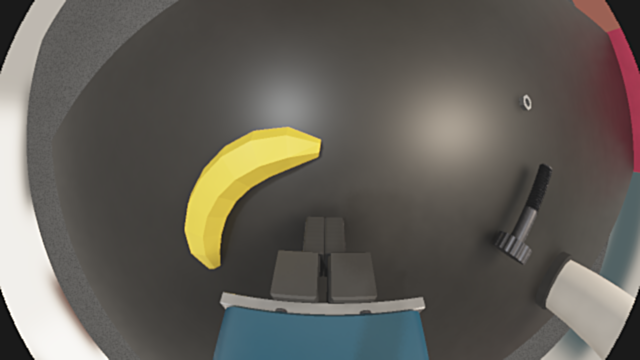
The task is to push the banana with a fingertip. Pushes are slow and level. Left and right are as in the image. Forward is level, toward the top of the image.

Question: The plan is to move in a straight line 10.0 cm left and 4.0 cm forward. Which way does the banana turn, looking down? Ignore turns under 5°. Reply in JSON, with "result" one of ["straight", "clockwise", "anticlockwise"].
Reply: {"result": "anticlockwise"}
